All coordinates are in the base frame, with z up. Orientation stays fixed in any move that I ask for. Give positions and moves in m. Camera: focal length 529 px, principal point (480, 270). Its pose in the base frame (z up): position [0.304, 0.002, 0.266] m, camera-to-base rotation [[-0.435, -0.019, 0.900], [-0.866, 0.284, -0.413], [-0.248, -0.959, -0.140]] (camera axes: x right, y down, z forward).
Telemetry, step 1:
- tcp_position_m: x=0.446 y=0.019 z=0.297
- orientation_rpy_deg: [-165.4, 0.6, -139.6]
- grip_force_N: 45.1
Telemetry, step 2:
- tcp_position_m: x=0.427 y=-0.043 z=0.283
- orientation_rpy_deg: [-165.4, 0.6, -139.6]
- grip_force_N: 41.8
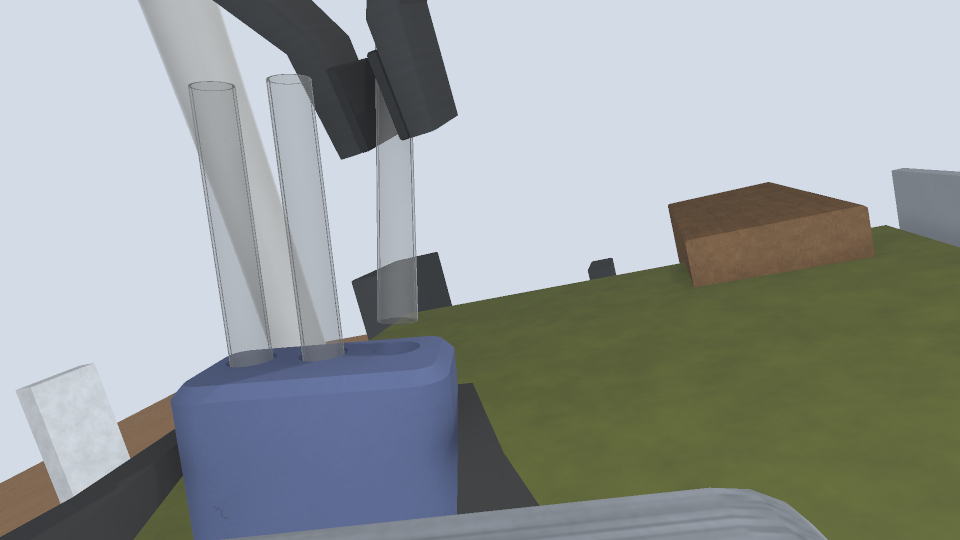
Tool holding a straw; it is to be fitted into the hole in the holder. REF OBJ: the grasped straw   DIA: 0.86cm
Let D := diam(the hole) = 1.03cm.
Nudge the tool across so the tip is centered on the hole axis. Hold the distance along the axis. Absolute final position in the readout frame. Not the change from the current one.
x=0.426 y=-0.042 z=0.283
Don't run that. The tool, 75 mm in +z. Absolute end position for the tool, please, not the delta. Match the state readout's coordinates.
x=0.427 y=-0.043 z=0.358
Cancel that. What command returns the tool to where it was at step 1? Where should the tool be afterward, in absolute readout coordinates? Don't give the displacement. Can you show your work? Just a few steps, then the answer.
Now at x=0.427 y=-0.043 z=0.283
Move by x=0.019 y=0.062 z=0.014
x: 0.427 + 0.019 = 0.446
y: -0.043 + 0.062 = 0.019
z: 0.283 + 0.014 = 0.297
So: x=0.446 y=0.019 z=0.297
